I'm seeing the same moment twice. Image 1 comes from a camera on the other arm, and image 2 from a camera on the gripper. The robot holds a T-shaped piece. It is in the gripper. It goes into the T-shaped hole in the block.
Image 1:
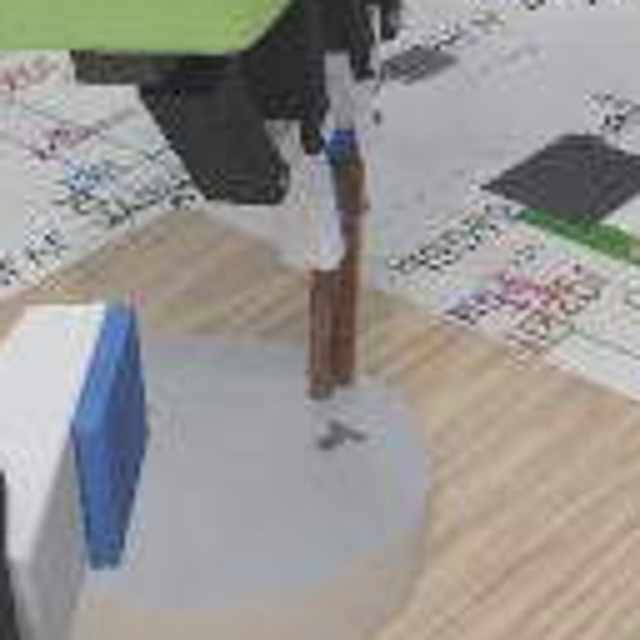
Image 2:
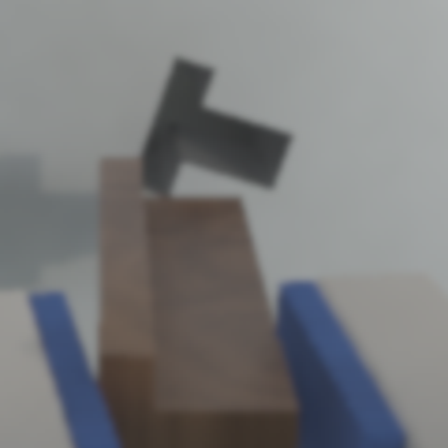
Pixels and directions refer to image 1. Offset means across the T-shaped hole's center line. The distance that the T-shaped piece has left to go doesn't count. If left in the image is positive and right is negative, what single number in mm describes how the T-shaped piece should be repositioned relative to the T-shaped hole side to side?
-2 mm
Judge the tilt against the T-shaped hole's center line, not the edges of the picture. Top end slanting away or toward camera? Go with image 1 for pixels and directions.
away
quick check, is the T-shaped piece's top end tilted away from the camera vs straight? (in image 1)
yes
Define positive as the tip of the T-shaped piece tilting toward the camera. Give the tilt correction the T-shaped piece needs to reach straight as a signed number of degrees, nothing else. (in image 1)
-1.6
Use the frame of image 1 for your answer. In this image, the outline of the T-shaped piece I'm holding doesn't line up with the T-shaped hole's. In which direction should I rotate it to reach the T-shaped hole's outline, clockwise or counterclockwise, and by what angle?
Clockwise, 18.7°.
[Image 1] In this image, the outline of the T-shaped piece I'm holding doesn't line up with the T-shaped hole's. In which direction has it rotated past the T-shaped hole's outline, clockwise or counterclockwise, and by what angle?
Counterclockwise, 18.7°.
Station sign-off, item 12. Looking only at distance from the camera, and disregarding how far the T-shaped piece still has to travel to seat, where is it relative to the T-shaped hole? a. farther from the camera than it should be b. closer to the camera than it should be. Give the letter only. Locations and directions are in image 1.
a
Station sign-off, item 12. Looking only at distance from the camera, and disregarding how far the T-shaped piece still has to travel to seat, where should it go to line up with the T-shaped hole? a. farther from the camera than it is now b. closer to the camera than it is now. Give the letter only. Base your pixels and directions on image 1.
b
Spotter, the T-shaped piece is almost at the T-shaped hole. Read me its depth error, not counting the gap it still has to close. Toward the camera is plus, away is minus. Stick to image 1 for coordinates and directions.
-4 mm
